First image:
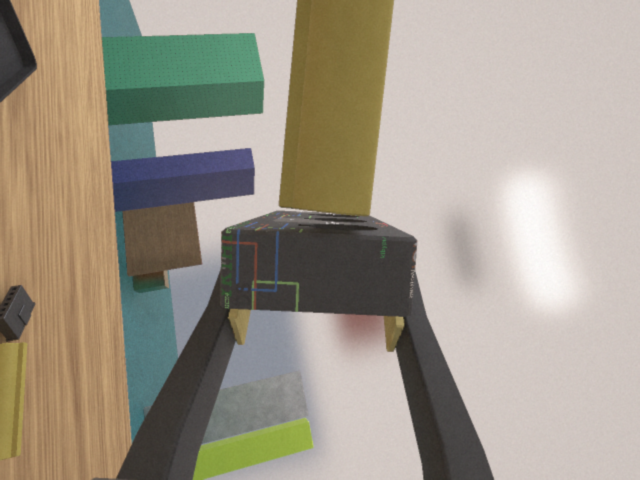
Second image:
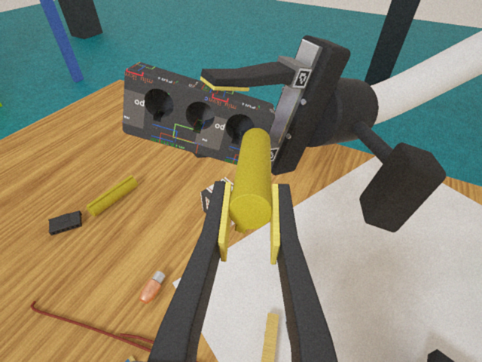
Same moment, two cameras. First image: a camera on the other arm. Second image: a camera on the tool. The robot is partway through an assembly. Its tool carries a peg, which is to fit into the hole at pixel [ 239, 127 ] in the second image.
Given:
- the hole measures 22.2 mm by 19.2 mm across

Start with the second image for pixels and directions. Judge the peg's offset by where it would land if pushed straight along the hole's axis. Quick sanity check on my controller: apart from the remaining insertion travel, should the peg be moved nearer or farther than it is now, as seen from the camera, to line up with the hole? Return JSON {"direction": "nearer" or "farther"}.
{"direction": "nearer"}
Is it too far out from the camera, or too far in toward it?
Too far out from the camera, 7 mm.
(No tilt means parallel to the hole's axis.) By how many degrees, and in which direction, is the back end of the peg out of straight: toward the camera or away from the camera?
4°, toward the camera
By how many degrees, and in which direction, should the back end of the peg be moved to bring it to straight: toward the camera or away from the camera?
4°, away from the camera
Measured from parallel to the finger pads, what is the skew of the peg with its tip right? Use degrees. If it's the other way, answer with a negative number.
1
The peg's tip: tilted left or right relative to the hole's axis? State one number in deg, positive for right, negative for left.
1
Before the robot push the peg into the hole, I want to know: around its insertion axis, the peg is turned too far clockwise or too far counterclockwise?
Too far clockwise
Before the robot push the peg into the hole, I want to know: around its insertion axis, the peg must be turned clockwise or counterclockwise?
Counterclockwise
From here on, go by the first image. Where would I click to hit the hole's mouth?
(343, 226)
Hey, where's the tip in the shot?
(330, 212)
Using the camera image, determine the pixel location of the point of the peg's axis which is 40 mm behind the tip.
(348, 40)
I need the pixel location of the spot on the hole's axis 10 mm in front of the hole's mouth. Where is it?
(345, 190)
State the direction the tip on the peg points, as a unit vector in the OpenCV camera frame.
[-0.10, 0.99, 0.09]
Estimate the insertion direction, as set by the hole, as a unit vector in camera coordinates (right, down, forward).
[-0.04, 0.99, 0.12]
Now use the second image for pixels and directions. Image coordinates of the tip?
(256, 141)
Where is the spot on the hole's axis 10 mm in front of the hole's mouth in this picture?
(238, 134)
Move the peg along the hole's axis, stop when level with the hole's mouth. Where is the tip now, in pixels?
(256, 138)
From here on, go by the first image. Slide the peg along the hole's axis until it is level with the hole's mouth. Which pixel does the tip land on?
(329, 230)
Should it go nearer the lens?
No
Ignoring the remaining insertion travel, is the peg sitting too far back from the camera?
No.
